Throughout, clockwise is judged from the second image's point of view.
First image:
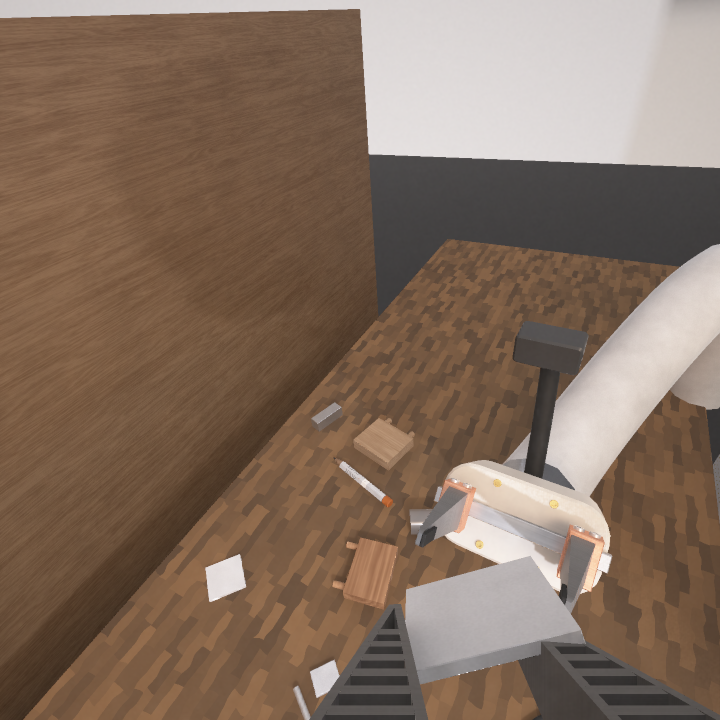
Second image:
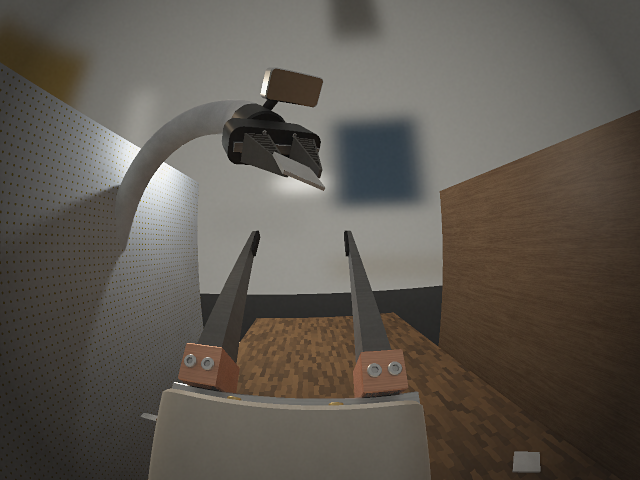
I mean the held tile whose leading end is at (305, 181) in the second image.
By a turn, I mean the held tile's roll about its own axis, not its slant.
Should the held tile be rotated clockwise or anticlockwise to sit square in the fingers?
Anticlockwise
